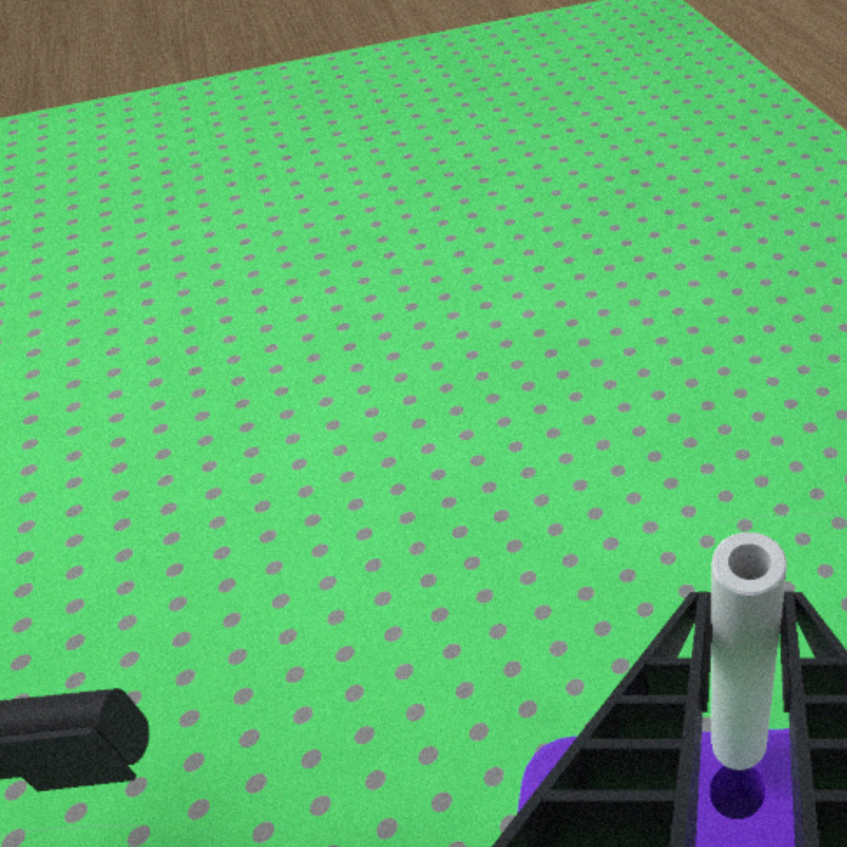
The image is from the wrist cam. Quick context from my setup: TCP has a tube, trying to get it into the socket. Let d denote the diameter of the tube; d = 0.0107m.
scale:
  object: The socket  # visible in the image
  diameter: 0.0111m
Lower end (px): (739, 742)
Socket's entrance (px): (737, 790)
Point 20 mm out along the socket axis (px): (736, 747)
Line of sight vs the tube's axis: 23 deg
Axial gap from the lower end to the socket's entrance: 8 mm
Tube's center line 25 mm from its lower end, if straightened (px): (738, 681)
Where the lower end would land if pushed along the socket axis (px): (739, 759)

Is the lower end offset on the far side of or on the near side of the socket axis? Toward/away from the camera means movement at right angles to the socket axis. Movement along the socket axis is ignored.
Far side

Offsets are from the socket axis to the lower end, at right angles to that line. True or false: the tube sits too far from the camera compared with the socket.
True

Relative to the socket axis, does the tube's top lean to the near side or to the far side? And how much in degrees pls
Near side, 1 deg

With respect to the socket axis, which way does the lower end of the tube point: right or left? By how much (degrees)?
Left, 2 deg
